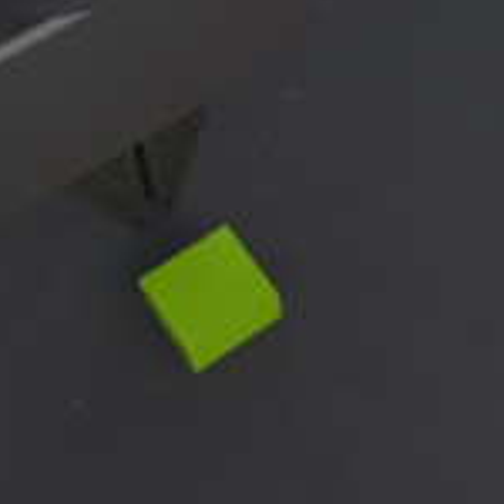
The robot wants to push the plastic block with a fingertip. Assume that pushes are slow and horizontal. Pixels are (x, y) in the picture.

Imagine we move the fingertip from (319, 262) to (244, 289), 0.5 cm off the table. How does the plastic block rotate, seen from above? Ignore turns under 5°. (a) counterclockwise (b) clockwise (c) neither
c
